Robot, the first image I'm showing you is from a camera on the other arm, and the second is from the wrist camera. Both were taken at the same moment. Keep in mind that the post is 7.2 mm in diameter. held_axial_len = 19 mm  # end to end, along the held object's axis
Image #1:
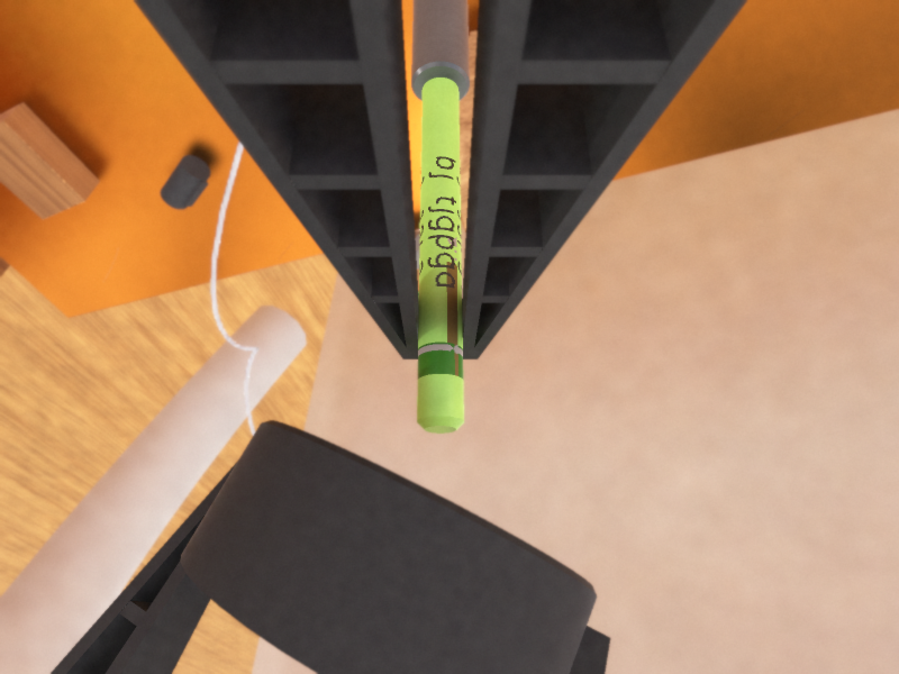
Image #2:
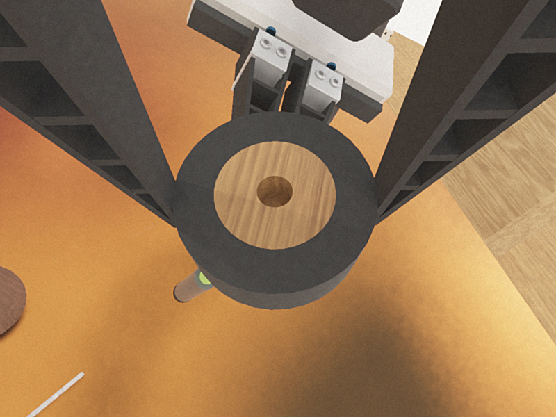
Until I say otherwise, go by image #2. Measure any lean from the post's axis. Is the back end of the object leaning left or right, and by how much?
Left, 26°

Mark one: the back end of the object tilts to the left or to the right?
left

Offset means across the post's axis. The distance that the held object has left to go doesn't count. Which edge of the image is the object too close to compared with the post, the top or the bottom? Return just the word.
top

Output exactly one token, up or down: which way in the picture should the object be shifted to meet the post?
down

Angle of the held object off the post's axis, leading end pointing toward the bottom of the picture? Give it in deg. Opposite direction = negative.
4

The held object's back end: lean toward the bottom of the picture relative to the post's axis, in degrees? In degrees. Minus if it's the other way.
-4

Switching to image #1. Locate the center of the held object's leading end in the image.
(424, 504)

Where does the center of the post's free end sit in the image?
(440, 429)

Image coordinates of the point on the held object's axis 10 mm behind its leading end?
(392, 572)

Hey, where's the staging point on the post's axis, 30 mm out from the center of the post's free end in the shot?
(440, 654)

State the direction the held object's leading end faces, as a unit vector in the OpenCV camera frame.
[0.44, -0.84, 0.32]

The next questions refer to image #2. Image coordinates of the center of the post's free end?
(265, 238)

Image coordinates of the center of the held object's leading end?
(275, 222)

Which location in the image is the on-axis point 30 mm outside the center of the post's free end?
(314, 206)

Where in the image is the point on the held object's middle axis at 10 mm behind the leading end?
(274, 207)

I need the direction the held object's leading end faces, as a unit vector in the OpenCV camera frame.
[0.01, 0.45, 0.89]

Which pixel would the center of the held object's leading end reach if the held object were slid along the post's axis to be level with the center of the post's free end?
(260, 232)

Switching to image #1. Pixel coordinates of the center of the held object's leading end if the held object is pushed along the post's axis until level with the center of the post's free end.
(425, 427)

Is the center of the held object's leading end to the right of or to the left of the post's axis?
left

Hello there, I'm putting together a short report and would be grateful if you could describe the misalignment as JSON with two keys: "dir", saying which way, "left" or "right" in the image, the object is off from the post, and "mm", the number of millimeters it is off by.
{"dir": "left", "mm": 2.2}
